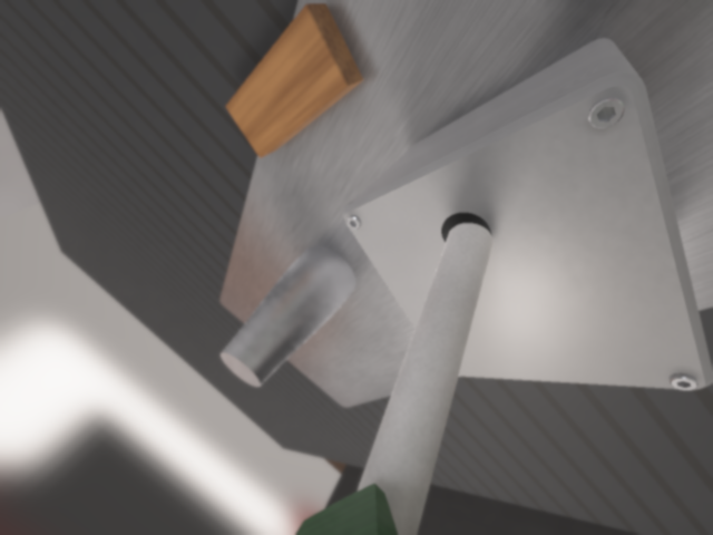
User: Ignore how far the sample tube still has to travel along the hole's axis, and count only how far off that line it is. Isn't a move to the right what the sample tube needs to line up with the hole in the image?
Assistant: No
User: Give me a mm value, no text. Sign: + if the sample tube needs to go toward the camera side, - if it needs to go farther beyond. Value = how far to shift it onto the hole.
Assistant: -1
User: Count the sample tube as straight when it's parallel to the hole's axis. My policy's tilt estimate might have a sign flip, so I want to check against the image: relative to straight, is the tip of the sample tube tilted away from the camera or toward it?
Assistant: The tip is tilted toward the camera.
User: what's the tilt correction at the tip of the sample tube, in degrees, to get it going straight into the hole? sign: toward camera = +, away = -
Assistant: -16.6°
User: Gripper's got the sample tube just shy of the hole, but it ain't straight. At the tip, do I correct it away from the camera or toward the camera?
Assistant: Away
